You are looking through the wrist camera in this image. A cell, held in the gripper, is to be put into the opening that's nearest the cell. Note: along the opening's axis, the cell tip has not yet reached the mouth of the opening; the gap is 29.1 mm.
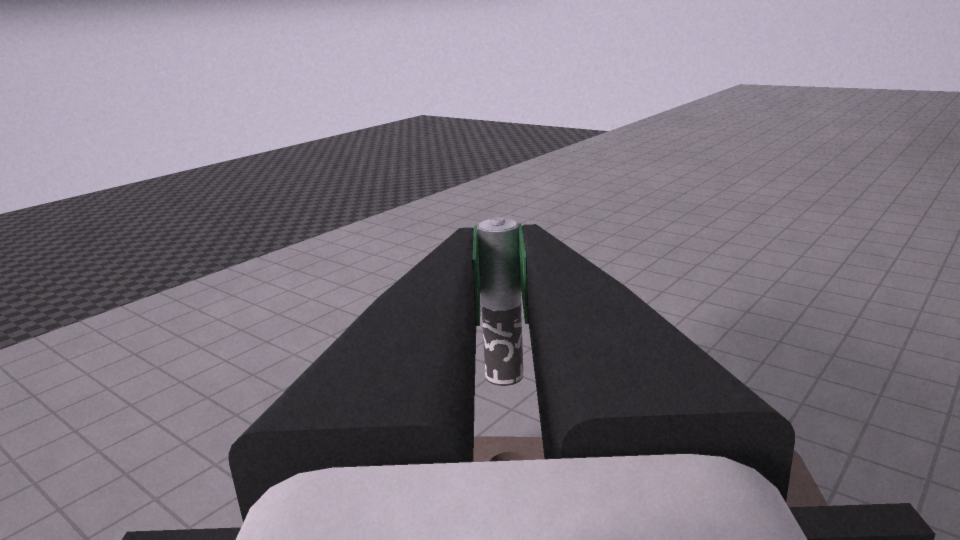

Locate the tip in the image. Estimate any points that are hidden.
(504, 376)
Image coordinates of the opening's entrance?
(508, 465)
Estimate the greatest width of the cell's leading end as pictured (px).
37
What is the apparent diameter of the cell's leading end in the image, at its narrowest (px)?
19
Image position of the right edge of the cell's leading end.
(522, 376)
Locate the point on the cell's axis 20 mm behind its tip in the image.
(501, 310)
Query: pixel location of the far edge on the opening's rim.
(508, 452)
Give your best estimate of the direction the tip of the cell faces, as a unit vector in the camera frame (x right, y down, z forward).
[0.05, 0.93, 0.37]
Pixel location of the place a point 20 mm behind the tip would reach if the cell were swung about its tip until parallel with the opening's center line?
(501, 311)
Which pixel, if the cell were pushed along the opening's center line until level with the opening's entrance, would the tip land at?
(508, 463)
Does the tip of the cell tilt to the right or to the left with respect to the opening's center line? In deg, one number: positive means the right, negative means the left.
0
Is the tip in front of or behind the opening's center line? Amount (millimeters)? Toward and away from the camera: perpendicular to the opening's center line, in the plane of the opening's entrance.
0.7 mm behind
